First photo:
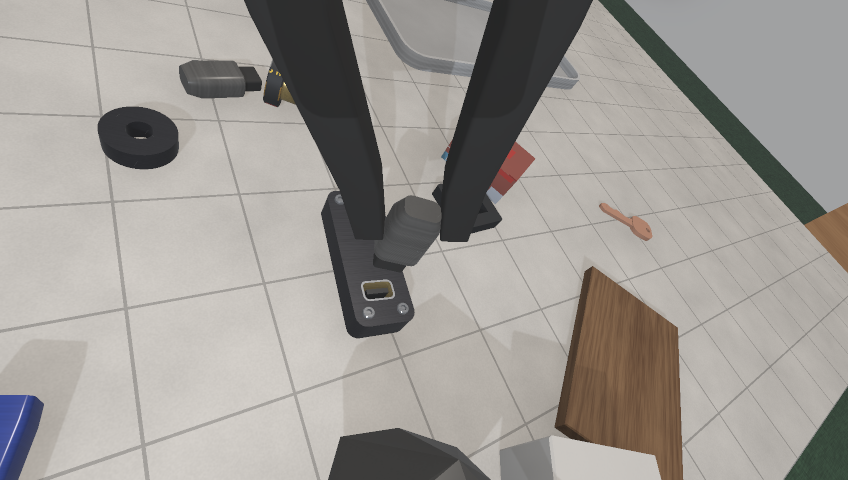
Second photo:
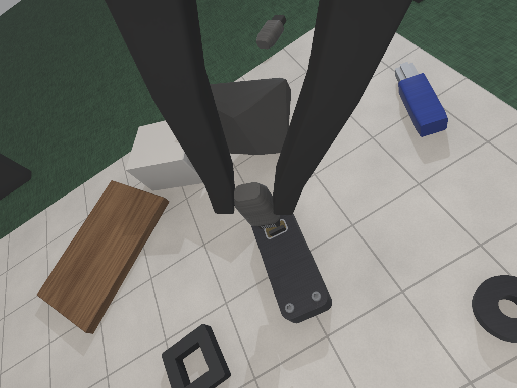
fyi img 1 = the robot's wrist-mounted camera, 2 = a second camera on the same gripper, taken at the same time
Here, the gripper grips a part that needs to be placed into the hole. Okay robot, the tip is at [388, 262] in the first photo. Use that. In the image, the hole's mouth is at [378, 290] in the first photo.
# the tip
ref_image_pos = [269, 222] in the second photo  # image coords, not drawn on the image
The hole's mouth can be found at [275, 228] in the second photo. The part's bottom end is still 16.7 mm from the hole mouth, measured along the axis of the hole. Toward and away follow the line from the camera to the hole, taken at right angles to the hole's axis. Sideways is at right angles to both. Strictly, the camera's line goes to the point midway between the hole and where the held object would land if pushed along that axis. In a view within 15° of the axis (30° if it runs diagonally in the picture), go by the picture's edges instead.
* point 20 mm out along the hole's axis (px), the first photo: [396, 266]
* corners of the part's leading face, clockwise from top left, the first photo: [373, 251], [403, 258], [402, 273], [372, 267]
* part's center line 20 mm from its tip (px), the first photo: [406, 234]
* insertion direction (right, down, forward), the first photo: [-0.42, 0.53, 0.73]
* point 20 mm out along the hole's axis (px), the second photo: [264, 215]
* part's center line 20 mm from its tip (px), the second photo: [257, 205]
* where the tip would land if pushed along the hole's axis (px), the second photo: [279, 233]
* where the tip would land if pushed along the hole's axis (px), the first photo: [373, 282]
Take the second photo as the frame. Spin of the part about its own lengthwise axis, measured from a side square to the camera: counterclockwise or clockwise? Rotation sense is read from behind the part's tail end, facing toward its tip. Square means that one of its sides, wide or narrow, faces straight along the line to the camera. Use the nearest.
clockwise
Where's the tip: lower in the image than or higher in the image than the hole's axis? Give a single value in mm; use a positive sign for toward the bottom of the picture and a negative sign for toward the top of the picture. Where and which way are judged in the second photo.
3.2
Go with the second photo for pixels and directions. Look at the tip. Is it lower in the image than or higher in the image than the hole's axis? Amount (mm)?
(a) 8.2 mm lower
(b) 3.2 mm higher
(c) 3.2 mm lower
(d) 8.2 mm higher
c
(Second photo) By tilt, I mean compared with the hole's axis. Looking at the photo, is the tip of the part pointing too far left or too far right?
It's pointing too far left.
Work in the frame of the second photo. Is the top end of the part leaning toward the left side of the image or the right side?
Right side
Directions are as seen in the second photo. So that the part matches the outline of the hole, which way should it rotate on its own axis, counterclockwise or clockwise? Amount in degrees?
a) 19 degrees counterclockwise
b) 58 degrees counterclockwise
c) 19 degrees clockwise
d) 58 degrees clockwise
a
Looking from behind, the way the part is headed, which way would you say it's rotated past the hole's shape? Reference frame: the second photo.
Clockwise.
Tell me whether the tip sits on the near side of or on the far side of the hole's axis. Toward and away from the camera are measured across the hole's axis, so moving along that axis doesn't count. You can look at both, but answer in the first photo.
far side
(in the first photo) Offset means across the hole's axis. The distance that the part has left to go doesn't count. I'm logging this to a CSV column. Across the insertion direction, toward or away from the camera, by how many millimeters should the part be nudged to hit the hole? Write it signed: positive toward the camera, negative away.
1.8
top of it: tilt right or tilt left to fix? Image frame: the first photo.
right
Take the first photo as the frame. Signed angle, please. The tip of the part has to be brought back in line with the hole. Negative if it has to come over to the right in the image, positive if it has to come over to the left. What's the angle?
2°
